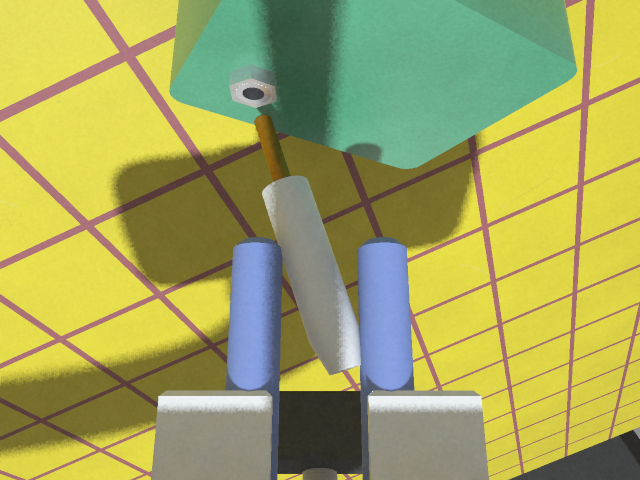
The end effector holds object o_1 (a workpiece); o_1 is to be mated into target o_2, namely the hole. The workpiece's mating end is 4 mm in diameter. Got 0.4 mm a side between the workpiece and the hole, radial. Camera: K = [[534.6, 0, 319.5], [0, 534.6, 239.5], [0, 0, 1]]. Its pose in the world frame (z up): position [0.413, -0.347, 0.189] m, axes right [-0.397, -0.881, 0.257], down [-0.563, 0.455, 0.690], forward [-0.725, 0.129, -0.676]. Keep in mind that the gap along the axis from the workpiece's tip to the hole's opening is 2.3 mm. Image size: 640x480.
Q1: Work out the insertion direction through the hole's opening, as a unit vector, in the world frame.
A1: [0.30, -0.39, -0.87]

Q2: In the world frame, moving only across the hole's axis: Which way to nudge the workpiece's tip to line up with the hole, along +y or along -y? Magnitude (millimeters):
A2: -y, 0.5 mm

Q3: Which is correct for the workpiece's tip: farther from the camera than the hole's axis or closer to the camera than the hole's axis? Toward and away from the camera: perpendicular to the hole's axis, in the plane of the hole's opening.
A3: Farther

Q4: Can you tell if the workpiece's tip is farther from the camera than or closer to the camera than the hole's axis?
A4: Farther

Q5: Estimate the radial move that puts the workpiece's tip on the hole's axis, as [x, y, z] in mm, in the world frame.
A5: [5.8, -0.5, 2.2]

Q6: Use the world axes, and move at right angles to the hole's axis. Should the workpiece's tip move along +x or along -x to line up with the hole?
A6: +x

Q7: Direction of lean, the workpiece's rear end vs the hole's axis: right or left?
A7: Right

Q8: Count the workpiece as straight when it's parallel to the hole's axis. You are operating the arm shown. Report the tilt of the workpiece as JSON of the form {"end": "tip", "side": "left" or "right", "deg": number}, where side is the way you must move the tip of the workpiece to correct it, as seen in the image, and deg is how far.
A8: {"end": "tip", "side": "right", "deg": 18}
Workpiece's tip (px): (261, 117)
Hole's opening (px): (253, 93)
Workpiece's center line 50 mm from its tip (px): (332, 328)
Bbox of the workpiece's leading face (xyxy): [255, 114, 267, 121]
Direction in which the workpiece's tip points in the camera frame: [-0.31, -0.91, 0.29]
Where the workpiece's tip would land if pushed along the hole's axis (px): (262, 109)
